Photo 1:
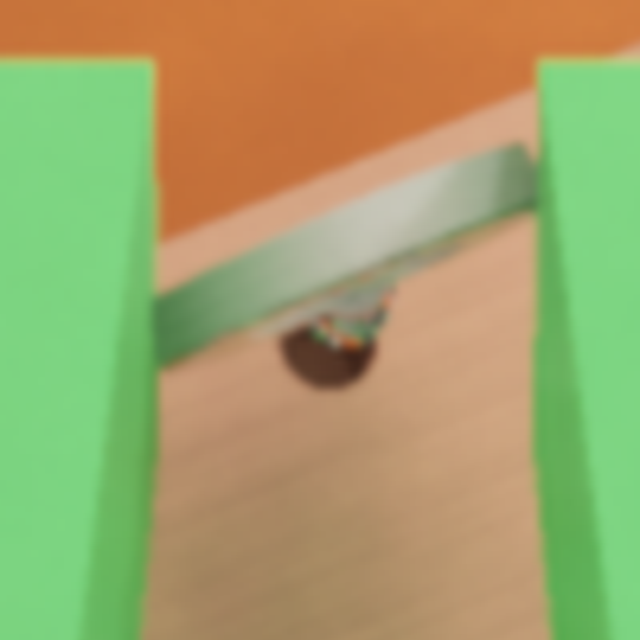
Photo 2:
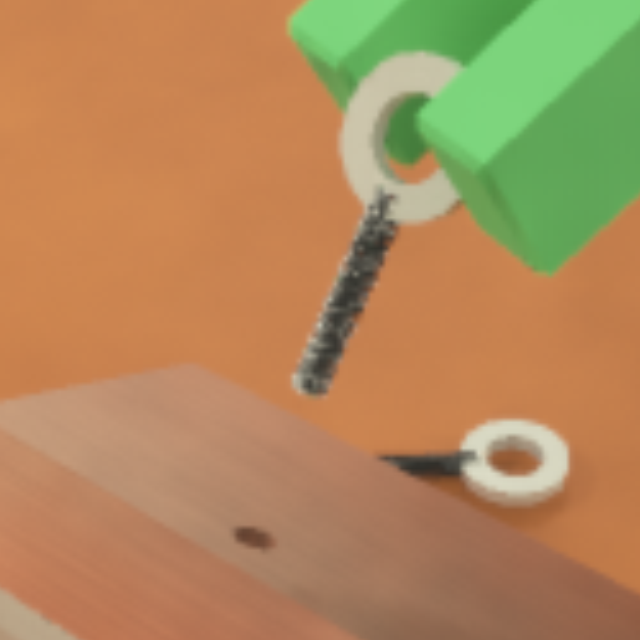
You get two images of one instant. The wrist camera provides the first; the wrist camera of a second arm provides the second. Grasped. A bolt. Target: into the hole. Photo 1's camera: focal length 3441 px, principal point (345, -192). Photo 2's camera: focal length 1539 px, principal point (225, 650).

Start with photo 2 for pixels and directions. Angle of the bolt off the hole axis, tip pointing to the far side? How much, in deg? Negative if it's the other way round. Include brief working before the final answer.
If it were straight, the bolt would be seen about 71° from end-on
It's seen about 70° from end-on
Its tail end leans 71 - 70 = 1° to the near side, so its tip points to the far side
=> 1
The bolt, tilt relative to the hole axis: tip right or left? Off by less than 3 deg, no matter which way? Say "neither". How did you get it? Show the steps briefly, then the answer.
Tip at (307, 390)
30 mm back along its center line: (404, 167)
If it were straight, that would be at (374, 155)
The difference has a component of 32.3 px right
At about 8.46 px/mm, that's 32.3 / 8.46 = 3.8 mm
Its tail end leans asin(3.8 / 30) = 7° that way, so its tip points left
=> Left
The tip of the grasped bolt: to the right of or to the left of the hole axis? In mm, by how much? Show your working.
Tip at (307, 390), hole at (255, 538)
Gap along the axis ≈ 22.1 mm
Pushed straight in, it lands at (264, 541)
Its miss has a component of 9.9 px right
Scale that way ≈ 7.42 px/mm
Offset = 9.9 / 7.42 = 1.3 mm
=> Right, 1.3 mm
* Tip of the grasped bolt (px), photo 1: (346, 301)
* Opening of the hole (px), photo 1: (328, 340)
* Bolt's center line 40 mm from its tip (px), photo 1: (346, 248)
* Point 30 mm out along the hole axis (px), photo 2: (314, 328)
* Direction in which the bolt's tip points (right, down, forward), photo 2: [-0.35, 0.79, 0.50]
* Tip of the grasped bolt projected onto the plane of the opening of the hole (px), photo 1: (314, 357)
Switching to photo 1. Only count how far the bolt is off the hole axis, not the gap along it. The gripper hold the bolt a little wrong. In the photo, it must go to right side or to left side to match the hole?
Right side
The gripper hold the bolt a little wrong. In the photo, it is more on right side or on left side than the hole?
Left side
